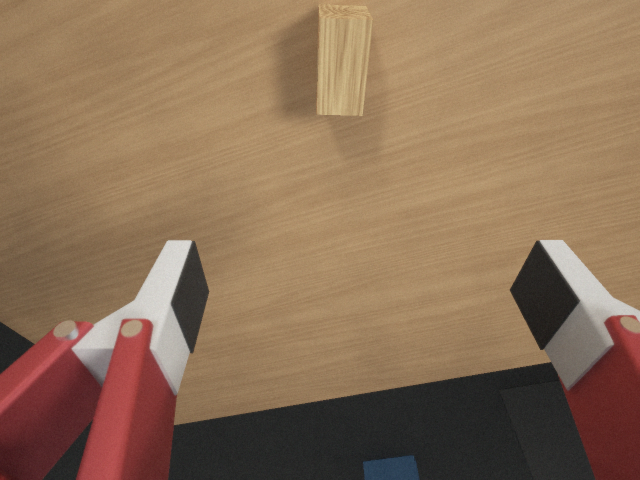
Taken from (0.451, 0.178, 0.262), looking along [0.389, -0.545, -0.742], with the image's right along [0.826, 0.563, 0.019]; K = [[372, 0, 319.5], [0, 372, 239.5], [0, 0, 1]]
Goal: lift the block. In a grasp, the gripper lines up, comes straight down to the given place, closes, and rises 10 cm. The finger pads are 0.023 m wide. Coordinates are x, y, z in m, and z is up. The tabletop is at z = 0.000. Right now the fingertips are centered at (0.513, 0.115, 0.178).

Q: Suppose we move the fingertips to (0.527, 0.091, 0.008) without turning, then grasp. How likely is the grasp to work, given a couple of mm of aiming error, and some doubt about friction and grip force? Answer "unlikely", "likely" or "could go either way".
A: unlikely

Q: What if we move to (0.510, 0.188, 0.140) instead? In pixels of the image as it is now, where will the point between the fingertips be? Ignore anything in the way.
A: (500, 20)

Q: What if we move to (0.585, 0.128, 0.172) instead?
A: (527, 304)

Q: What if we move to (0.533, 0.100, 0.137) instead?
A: (368, 235)

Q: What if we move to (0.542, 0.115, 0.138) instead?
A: (405, 224)
